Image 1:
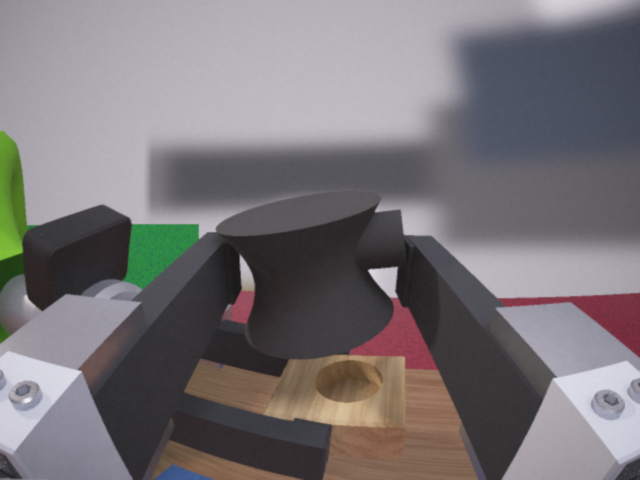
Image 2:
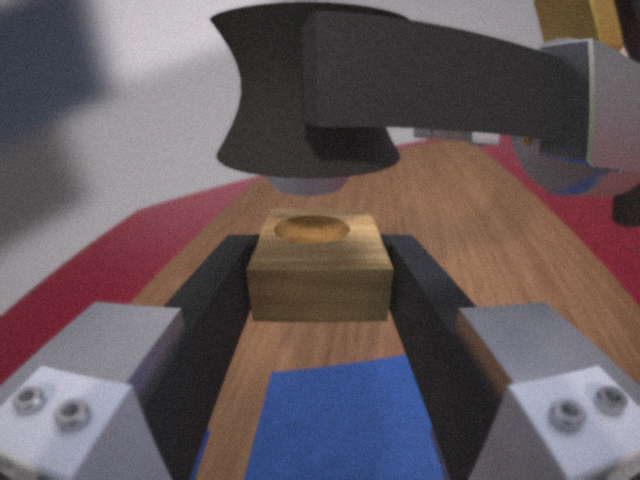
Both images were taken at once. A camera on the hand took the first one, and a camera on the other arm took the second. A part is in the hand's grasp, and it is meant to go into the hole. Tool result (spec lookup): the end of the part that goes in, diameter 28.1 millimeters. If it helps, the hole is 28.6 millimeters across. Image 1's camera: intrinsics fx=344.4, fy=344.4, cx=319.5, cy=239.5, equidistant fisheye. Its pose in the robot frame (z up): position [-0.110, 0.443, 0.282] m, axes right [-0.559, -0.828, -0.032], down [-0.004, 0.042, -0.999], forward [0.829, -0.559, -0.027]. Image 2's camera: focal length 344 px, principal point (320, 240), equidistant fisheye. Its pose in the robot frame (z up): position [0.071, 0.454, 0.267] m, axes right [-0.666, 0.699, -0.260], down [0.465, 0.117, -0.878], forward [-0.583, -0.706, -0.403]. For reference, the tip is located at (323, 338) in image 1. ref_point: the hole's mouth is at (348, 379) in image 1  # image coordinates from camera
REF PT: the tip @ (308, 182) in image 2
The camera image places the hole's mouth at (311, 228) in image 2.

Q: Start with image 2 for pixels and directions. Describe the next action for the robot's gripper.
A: Swing the part's tail end 6° to the far side, pivoting on its tip. Shift the part 1 mm right and 10 mm to the far side. Then guide it straight in.
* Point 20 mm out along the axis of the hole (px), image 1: (346, 341)
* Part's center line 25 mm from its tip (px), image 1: (311, 282)
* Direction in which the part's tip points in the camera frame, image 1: [0.17, 0.94, 0.28]
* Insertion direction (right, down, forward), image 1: [0.07, 0.96, 0.28]
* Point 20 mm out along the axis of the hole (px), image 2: (311, 176)
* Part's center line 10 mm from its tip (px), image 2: (308, 153)
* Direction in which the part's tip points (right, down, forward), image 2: [-0.02, 0.87, 0.49]
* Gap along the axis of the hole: 20 mm
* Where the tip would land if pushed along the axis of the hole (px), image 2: (308, 238)
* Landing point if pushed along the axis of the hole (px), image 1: (326, 377)
